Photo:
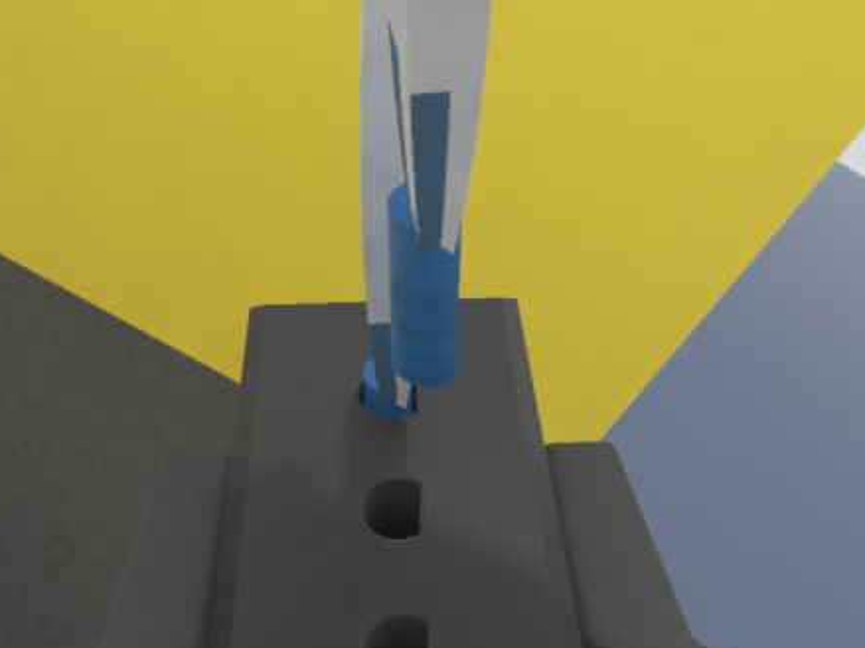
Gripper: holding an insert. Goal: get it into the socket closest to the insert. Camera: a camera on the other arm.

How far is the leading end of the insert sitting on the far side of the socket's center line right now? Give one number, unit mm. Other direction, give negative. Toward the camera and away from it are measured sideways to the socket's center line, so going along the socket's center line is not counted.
0.4
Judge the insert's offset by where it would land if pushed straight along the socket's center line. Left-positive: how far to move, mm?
2.8 mm
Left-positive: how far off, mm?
-2.8 mm
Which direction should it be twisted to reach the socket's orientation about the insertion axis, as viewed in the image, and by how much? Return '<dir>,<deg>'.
clockwise,5
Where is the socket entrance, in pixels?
(398, 506)
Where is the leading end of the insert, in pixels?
(429, 361)
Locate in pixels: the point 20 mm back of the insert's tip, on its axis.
(431, 151)
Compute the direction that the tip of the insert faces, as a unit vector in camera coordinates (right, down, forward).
[0.02, 0.74, 0.67]
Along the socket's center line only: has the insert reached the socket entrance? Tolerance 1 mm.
No
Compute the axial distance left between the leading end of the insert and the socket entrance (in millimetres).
18.7
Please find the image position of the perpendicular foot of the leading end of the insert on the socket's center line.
(394, 365)
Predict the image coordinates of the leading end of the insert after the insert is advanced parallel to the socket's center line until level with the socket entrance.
(427, 503)
